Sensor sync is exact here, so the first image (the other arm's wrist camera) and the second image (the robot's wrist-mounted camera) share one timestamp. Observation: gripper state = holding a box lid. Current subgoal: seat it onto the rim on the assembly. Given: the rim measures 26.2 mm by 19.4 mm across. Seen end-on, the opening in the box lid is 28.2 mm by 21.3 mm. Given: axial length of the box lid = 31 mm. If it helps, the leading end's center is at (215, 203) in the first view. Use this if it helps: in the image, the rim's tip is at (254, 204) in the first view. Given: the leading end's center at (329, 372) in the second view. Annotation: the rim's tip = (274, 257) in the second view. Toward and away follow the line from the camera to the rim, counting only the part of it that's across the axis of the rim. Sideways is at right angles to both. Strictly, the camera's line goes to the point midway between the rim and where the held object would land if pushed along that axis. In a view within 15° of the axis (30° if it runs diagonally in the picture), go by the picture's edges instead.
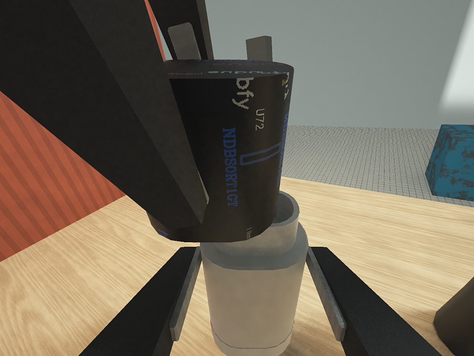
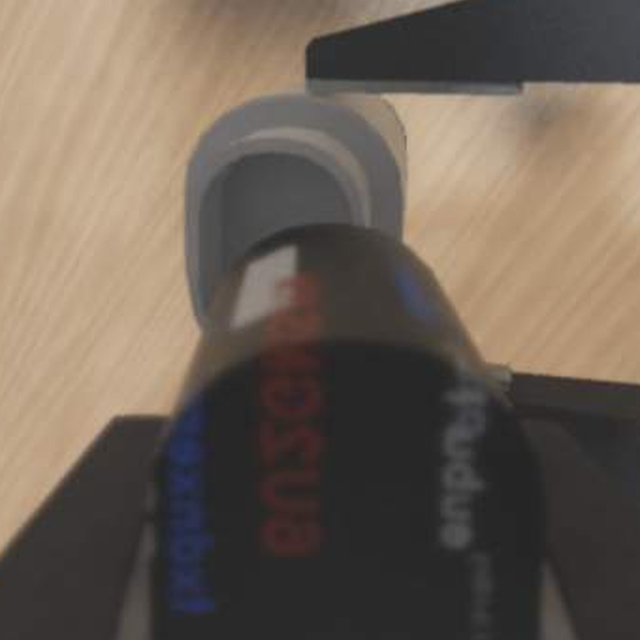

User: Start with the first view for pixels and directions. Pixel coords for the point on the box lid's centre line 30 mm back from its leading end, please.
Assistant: (200, 73)
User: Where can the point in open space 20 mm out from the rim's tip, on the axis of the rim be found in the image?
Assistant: (255, 139)
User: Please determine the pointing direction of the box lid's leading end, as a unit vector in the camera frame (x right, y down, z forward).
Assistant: [0.00, 0.82, 0.57]
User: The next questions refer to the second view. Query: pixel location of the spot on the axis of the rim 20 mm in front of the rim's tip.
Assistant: (232, 321)
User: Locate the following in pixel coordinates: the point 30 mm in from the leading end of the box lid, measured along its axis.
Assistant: (343, 568)
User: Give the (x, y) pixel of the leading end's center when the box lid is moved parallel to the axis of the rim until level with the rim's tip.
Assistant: (334, 353)
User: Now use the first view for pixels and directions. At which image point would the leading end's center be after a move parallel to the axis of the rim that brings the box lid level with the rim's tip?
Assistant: (216, 219)
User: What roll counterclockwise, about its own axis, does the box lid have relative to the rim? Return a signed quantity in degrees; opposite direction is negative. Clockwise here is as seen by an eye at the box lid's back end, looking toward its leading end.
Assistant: 0
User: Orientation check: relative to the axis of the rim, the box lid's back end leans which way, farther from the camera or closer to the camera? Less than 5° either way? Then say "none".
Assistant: Closer
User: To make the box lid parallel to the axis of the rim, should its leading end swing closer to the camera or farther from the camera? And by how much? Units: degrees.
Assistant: Closer, 8°
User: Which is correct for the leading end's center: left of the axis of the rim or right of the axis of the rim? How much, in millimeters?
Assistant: Left, 11 mm
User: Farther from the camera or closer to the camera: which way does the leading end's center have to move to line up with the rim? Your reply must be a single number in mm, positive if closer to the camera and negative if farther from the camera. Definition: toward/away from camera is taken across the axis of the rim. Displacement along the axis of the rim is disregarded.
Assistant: -6
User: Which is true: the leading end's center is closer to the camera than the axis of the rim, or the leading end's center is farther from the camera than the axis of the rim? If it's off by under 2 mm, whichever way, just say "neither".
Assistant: Closer
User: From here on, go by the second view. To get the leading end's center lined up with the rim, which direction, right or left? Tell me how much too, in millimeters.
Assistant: Left, 10 mm
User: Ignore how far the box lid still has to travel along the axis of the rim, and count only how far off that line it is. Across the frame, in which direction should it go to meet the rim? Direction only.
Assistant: left
